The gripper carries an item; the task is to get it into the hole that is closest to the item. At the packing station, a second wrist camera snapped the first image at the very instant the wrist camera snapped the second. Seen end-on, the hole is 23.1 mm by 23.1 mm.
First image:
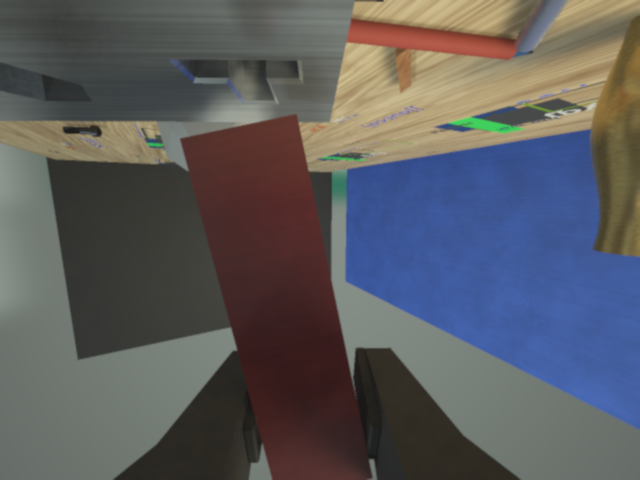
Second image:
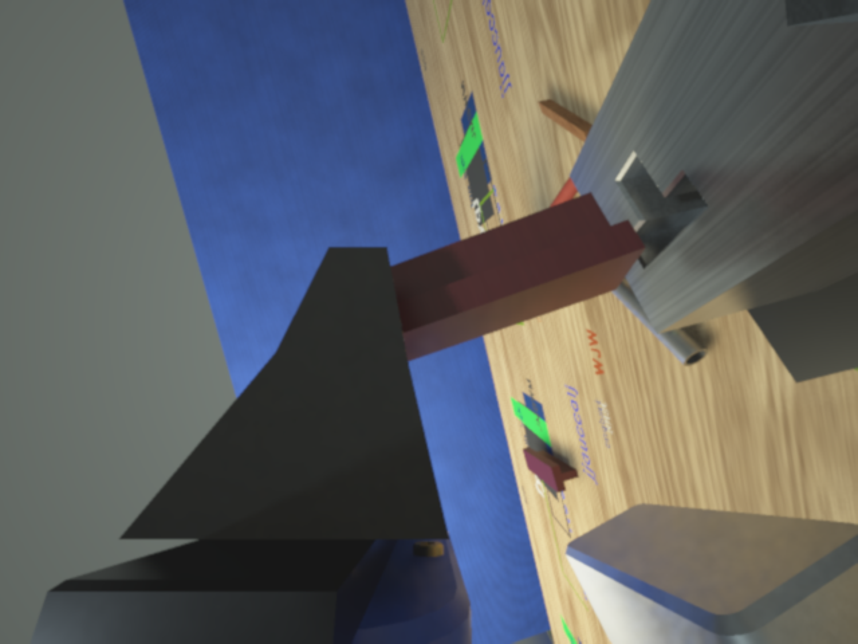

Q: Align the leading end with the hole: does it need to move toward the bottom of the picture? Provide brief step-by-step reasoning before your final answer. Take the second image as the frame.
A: Leading end at (607, 234), hole at (646, 202)
Gap along the axis ≈ 12.9 mm
Pushed straight in, it lands at (655, 222)
Its miss has a component of 22.0 px toward the bottom of the picture
Scale that way ≈ 4.11 px/mm
Offset = 22.0 / 4.11 = 5.4 mm
Final answer: No

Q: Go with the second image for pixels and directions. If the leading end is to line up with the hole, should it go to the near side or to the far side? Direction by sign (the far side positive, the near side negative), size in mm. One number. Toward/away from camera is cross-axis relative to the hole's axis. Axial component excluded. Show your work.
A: The second image: leading end at (607, 234), hole at (646, 202)
The first image: leading end at (251, 139), hole at (250, 86)
Let g be the gap along the axis, d the offset away from the second image's camera, and s the offset downward in the second image
s ≈ 5.3 mm
In the second image it looks 8.7 mm out along the axis: 0.78 g + 0.63 d - 0.02 s = 8.7
In the first image it looks -0.2 mm across the axis (right is positive): 0.95 d + 0.32 s = -0.2
Solving: g = 12.9 mm, d = -2.0 mm
Final answer: 2.0

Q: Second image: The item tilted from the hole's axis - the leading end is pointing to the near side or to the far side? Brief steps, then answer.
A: If it were straight, the item would be seen about 56° from end-on
It's seen about 66° from end-on
Its tail end leans 66 - 56 = 10° to the far side, so its leading end points to the near side
Final answer: Near side

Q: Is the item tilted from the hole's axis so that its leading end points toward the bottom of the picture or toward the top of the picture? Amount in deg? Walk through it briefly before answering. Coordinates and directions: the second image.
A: Leading end at (607, 234)
50 mm back along its center line: (414, 303)
If it were straight, that would be at (407, 281)
The difference has a component of 25.1 px toward the bottom of the picture
At about 4.15 px/mm, that's 25.1 / 4.15 = 6.0 mm
Its tail end leans asin(6.0 / 50) = 7° that way, so its leading end points toward the top of the picture
Final answer: Up, 7°
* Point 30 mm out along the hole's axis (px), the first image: (255, 216)
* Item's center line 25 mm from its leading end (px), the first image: (277, 250)
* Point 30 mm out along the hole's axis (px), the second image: (534, 228)
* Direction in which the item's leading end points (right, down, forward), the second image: [0.94, -0.33, -0.08]
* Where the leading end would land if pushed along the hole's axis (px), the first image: (249, 75)

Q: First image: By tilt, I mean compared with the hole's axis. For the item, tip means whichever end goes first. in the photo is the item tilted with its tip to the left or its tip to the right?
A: left

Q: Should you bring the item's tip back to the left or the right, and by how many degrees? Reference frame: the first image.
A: The right, 11°
